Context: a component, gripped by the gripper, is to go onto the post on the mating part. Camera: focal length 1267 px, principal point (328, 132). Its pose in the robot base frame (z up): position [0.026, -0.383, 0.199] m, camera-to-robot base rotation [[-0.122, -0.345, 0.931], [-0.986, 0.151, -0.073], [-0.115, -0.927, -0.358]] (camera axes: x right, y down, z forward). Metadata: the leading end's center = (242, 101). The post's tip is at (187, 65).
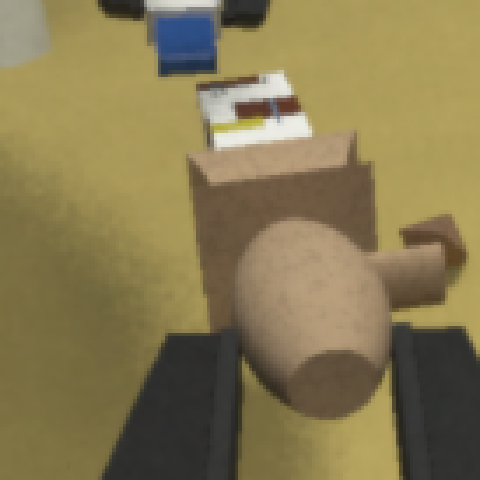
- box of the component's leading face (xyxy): [195, 71, 288, 131]
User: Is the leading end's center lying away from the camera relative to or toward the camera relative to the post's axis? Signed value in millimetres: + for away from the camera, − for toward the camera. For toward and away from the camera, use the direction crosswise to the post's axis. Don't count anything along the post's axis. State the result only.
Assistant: 4.4
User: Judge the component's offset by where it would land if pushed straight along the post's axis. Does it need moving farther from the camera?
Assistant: No.
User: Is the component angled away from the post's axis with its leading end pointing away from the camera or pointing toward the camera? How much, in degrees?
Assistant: 2° away
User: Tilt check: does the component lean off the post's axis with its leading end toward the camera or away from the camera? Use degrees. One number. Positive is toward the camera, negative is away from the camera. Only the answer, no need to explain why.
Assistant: -2
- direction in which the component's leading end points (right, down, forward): [-0.18, -0.39, 0.91]
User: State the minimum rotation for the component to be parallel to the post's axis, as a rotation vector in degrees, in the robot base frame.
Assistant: [0, -2, -3]
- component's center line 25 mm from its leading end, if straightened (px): (254, 168)
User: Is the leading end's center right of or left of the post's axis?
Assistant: right
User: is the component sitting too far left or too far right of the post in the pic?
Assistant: too far right
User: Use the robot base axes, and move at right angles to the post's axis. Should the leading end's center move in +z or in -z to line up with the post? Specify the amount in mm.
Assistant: 4.5 mm +z
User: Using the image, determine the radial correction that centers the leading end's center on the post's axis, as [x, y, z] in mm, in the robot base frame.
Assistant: [-0.4, 8.3, 4.5]
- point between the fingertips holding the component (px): (316, 358)
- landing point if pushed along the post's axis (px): (239, 83)
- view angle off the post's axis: 22°
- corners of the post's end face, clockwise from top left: (163, 61), (211, 58), (212, 70), (164, 73)
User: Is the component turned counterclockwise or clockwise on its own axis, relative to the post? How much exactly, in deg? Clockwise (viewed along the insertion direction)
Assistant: 3° counterclockwise
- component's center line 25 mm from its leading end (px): (262, 162)
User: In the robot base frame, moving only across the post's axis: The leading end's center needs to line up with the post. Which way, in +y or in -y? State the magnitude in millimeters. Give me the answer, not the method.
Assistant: 8.3 mm +y
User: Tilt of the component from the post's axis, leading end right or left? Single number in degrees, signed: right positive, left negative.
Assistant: -3
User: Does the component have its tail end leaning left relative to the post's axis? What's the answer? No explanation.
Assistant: no
